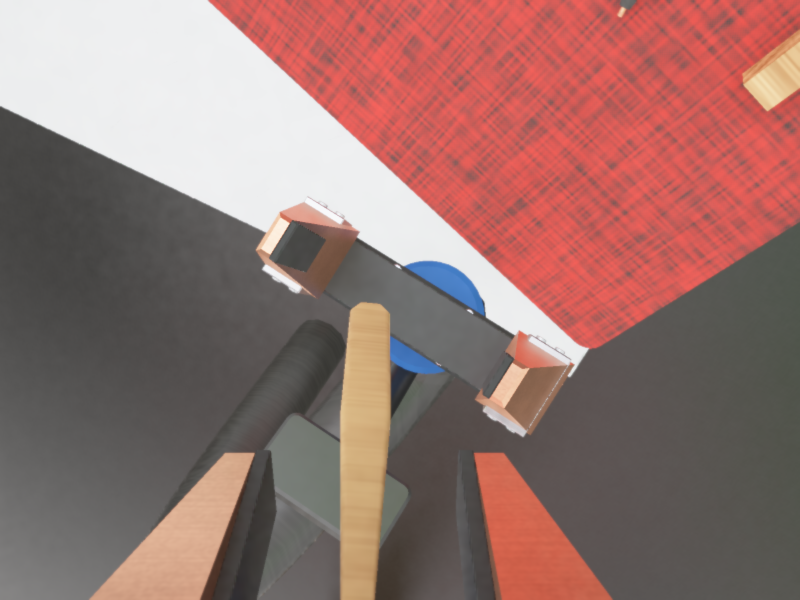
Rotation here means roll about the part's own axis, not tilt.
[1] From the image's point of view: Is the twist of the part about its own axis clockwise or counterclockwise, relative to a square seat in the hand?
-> clockwise
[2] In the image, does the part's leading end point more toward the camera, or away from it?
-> away
